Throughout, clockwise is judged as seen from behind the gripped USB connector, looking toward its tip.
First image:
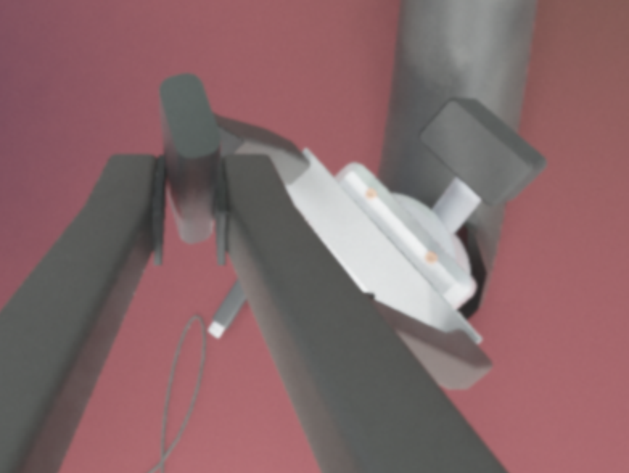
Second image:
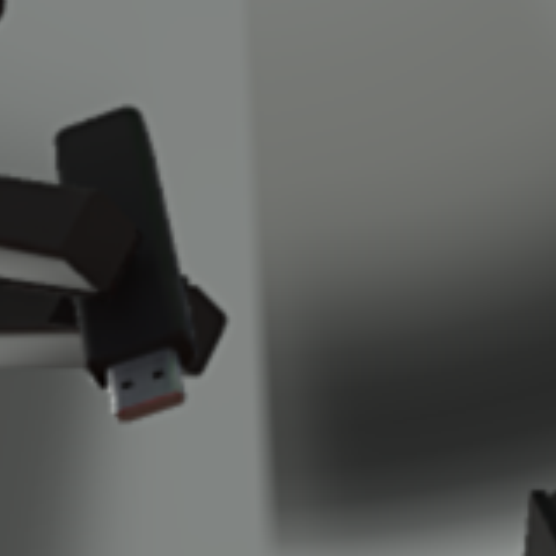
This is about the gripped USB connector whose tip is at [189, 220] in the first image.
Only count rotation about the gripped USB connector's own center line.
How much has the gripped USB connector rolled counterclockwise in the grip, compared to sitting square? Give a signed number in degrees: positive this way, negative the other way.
16
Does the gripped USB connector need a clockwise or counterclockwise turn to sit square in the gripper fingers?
clockwise
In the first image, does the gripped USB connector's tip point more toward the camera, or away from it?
away
